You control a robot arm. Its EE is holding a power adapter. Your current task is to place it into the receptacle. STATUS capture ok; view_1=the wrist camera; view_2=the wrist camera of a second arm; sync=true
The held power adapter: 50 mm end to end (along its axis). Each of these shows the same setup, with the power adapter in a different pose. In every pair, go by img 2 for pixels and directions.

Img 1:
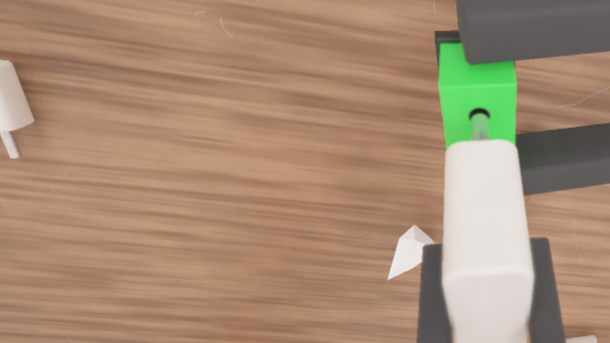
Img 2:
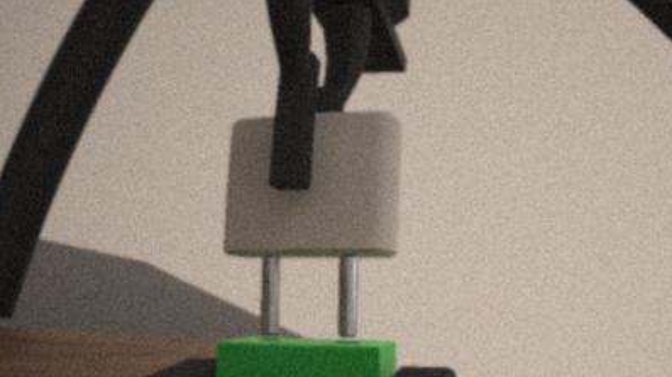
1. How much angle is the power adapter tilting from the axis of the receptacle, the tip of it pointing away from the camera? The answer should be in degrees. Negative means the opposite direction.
0
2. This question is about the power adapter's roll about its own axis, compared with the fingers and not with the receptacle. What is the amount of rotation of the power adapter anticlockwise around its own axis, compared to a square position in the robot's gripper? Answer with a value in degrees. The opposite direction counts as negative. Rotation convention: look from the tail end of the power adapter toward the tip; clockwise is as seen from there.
0

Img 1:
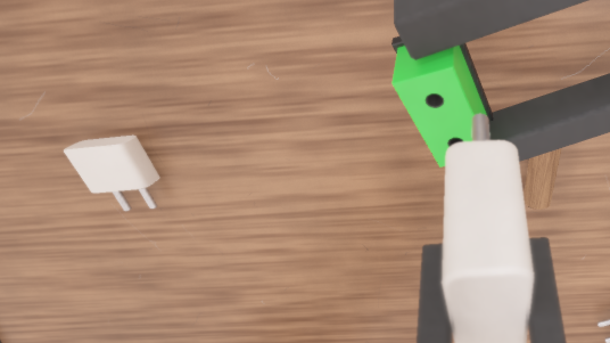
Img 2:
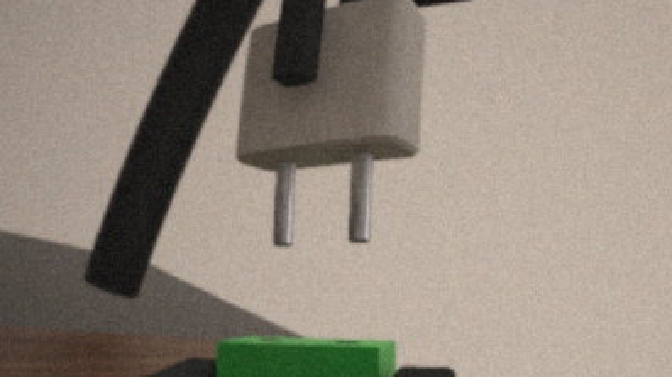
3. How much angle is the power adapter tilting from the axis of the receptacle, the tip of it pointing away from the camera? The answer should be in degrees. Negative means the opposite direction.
0
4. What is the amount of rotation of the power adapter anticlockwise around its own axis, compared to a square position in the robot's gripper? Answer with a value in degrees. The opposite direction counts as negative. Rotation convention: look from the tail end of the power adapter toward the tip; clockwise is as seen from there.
0

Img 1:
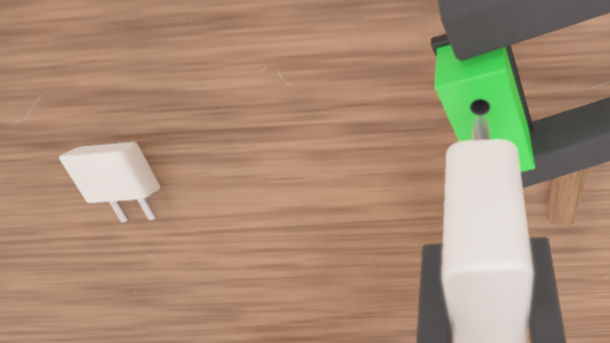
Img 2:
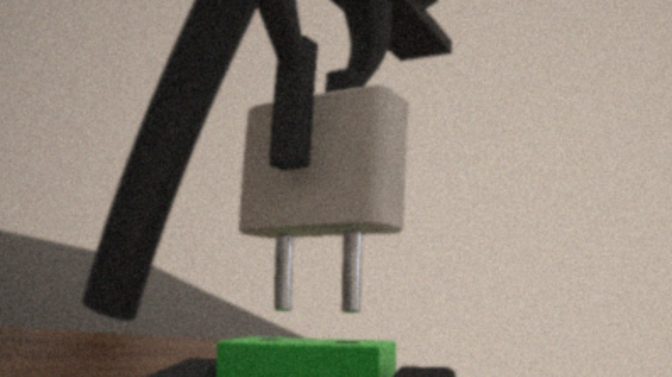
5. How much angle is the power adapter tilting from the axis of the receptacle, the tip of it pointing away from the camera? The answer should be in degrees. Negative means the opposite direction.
0
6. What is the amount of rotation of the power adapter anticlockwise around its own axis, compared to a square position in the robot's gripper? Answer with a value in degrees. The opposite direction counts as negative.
0

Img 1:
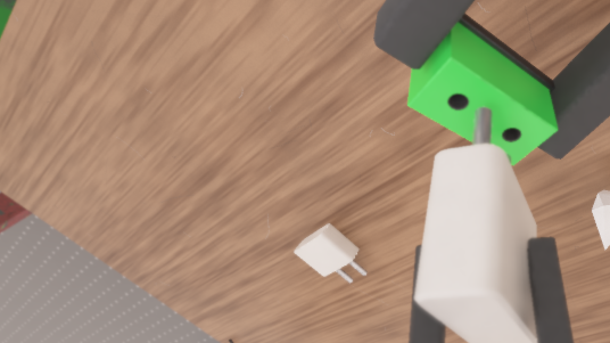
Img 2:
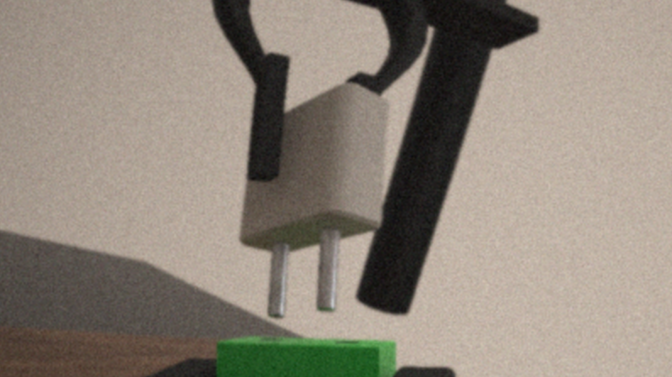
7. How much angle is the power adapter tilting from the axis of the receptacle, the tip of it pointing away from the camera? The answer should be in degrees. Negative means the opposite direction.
-9
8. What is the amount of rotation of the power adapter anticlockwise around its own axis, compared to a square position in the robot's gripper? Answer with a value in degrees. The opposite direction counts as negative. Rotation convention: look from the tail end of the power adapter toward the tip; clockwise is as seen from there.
16

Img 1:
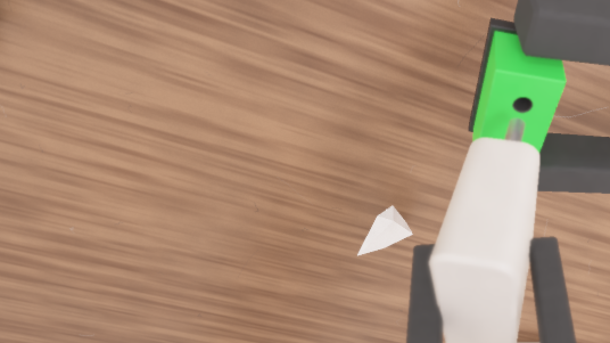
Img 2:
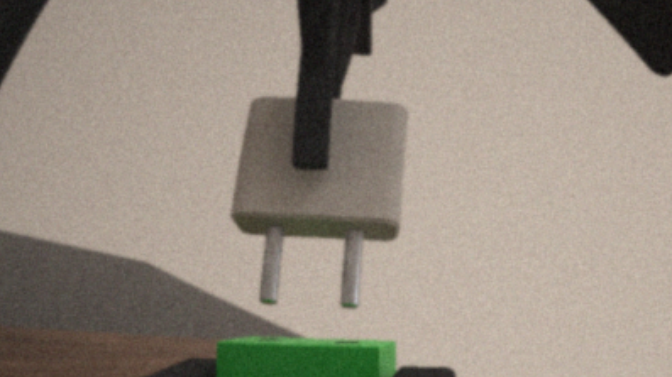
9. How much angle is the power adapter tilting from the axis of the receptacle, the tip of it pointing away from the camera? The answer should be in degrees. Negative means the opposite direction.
-11
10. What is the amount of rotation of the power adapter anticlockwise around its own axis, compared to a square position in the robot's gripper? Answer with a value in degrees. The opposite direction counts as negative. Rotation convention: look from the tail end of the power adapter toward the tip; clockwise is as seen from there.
0

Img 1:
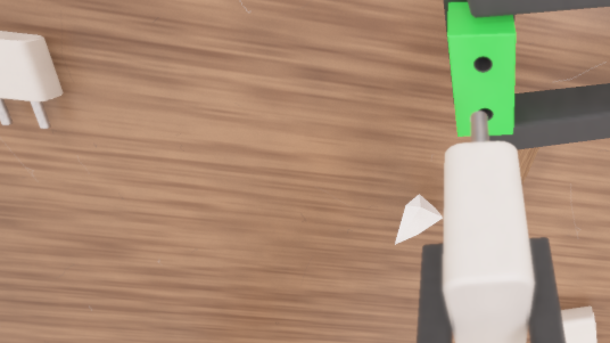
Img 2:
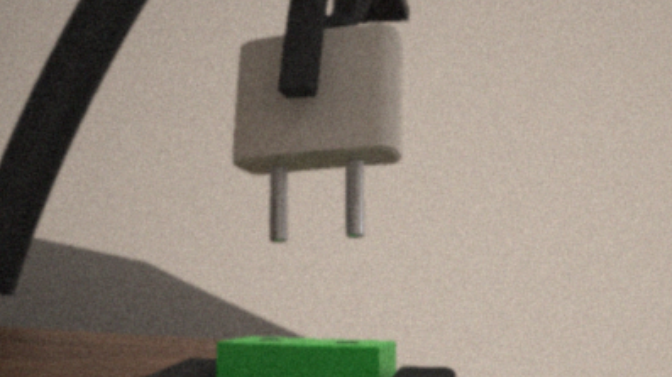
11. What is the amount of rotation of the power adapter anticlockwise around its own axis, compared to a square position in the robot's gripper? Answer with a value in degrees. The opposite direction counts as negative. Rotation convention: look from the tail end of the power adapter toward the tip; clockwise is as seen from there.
0
